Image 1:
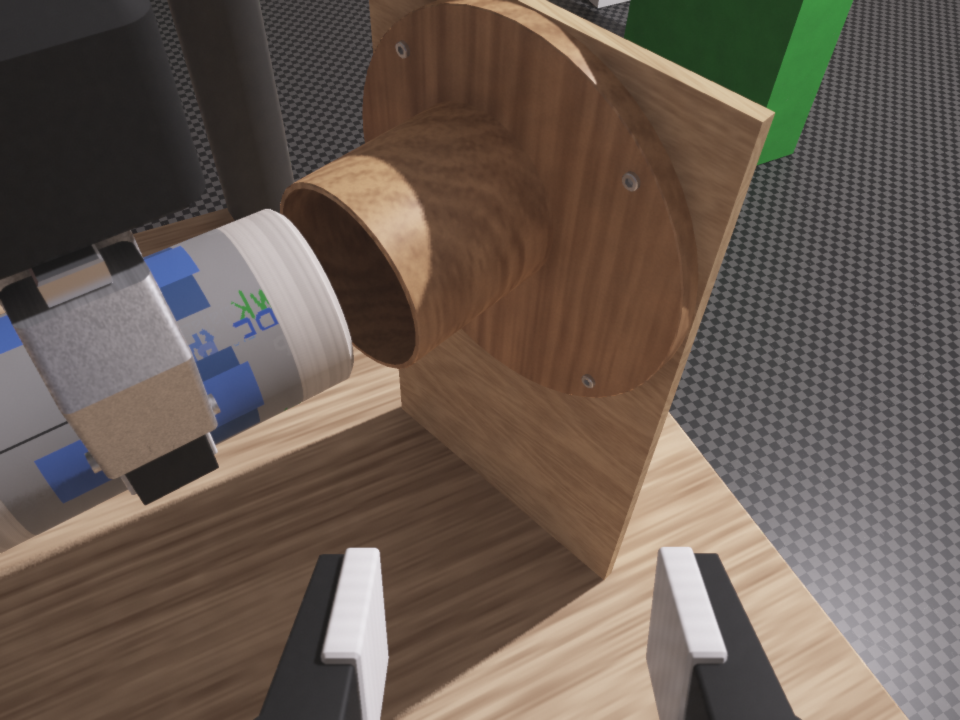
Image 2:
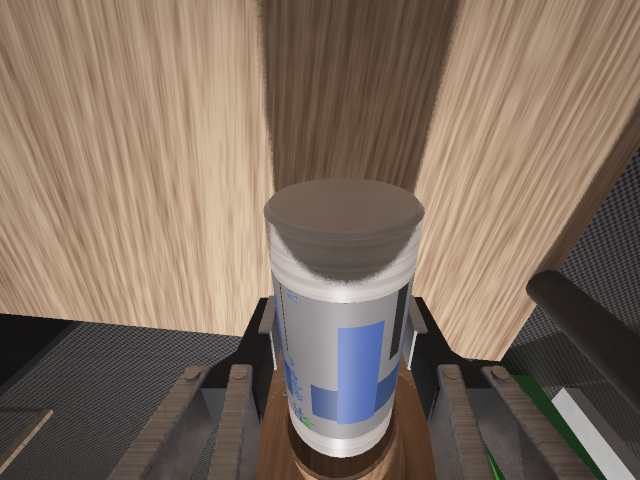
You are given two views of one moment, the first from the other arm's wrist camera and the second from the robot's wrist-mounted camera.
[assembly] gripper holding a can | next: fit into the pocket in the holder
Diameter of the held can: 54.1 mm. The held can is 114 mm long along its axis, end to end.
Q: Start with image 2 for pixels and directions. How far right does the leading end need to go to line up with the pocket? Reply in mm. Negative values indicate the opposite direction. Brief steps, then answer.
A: Leading end at (339, 399), pocket at (339, 410)
Gap along the axis ≈ 11.5 mm
Pushed straight in, it lands at (343, 411)
Its miss has a component of 3.7 px right
Scale that way ≈ 1.82 px/mm
Offset = 3.7 / 1.82 = 2.0 mm
=> -2.0

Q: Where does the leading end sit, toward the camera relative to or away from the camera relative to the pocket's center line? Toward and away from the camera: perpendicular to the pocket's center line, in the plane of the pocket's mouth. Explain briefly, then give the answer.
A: Image 2: leading end at (339, 399), pocket at (339, 410)
Image 1: leading end at (311, 294), pocket at (346, 280)
Let g be the gap along the axis, d the offset away from image 2's camera, and s the offset to the right in image 2
s ≈ 2.0 mm
In image 2 it looks 4.5 mm out along the axis: 0.51 g + 0.86 d - 0.01 s = 4.5
In image 1 it looks 10.8 mm out along the axis: 0.92 g + 0.22 d + 0.33 s = 10.8
Solving: g = 11.4 mm, d = -1.5 mm
=> toward

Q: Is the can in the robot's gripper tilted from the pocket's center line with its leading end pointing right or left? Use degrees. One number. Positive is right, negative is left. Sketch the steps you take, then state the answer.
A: Leading end at (339, 399)
50 mm back along its center line: (340, 332)
If it were straight, that would be at (319, 334)
The difference has a component of 21.1 px right
At about 2.23 px/mm, that's 21.1 / 2.23 = 9.5 mm
Its back end leans asin(9.5 / 50) = 11° that way, so its leading end points left
=> -11

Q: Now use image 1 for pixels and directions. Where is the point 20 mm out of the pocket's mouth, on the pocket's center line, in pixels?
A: (293, 315)

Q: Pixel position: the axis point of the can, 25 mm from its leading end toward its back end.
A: (231, 330)

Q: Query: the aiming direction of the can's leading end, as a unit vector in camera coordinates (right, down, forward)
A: [0.82, -0.44, 0.37]

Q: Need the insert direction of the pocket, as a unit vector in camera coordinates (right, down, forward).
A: [0.69, -0.55, 0.47]

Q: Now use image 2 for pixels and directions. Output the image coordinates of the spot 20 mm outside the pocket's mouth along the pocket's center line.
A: (332, 388)

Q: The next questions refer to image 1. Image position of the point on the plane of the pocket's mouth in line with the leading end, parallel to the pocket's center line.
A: (341, 274)
